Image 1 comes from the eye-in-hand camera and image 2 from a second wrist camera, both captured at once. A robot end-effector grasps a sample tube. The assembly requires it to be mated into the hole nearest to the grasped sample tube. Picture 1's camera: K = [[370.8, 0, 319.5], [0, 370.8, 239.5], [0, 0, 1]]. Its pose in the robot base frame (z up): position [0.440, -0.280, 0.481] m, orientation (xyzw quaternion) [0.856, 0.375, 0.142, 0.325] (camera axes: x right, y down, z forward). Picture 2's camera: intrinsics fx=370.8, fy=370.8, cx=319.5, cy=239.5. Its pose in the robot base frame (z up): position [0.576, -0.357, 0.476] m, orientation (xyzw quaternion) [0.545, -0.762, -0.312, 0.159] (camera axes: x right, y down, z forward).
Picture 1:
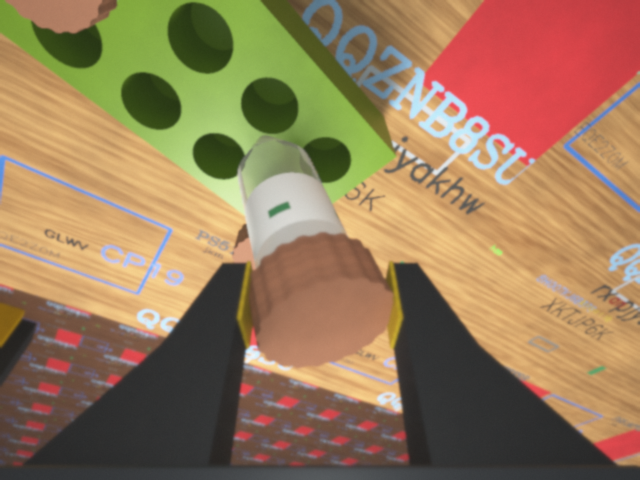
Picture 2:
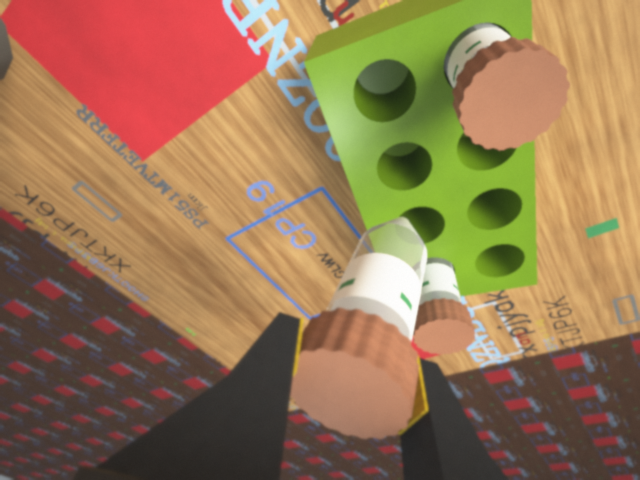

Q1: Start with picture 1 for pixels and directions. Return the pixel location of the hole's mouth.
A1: x=269, y=107
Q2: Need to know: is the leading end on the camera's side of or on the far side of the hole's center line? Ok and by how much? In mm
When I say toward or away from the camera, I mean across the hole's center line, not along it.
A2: camera's side, 4.4 mm
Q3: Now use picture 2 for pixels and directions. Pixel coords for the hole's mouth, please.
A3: x=404, y=167
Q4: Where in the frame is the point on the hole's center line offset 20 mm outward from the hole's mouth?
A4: x=407, y=188
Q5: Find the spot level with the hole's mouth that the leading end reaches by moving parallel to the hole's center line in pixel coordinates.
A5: x=395, y=171
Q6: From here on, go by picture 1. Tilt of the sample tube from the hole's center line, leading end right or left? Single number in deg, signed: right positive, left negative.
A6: -15
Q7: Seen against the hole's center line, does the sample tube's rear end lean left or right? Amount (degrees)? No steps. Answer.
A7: right, 15 degrees
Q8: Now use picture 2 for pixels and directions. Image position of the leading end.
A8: x=401, y=223
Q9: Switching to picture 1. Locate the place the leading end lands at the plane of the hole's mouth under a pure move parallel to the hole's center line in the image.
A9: x=275, y=99
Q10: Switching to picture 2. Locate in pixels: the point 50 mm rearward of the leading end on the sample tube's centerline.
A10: x=376, y=297
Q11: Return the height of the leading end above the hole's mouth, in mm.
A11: 44.6 mm
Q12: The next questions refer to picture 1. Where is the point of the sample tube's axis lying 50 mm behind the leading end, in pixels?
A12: x=292, y=222
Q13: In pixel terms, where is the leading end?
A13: x=264, y=143
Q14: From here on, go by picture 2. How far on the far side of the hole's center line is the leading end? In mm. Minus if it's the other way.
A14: 1.3
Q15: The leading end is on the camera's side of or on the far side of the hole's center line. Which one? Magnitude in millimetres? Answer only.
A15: far side, 1.3 mm
